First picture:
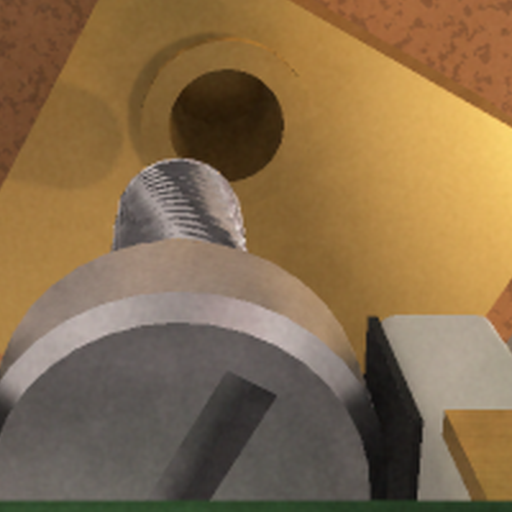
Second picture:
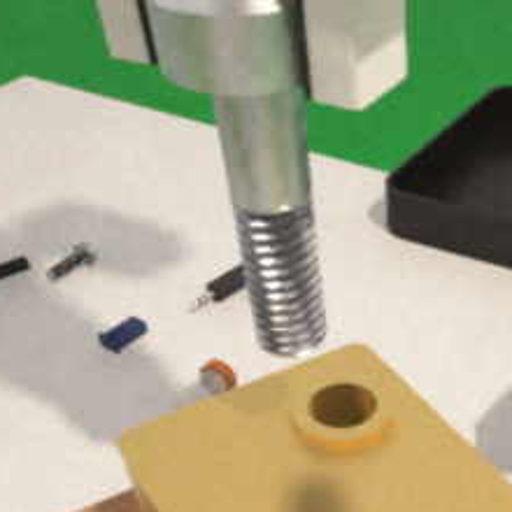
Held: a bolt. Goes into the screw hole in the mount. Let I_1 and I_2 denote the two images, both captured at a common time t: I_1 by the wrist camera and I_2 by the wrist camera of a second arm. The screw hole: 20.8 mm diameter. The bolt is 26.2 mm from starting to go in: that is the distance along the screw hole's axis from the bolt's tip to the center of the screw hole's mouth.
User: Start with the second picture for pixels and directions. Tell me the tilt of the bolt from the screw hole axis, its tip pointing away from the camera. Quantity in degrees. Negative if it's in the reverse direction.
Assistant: 0.0

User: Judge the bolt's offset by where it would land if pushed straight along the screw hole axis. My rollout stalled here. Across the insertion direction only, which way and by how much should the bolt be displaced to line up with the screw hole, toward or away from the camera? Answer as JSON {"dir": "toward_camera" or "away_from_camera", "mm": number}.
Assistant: {"dir": "away_from_camera", "mm": 2}

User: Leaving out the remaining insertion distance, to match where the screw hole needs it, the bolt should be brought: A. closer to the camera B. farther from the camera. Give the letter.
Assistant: B
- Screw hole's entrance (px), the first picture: (226, 126)
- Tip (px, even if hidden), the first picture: (179, 214)
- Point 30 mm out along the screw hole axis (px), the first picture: (234, 169)
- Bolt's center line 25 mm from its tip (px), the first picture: (179, 267)
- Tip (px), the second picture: (292, 338)
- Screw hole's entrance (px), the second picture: (342, 405)
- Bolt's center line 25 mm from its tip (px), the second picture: (280, 253)
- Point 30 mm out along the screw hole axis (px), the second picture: (334, 318)
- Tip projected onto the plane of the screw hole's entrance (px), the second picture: (302, 413)
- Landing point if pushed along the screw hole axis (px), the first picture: (179, 172)

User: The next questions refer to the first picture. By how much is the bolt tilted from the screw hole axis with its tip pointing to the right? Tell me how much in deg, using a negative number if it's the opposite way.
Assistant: 0.0

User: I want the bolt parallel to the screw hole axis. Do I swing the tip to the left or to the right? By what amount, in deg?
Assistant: 0.0°
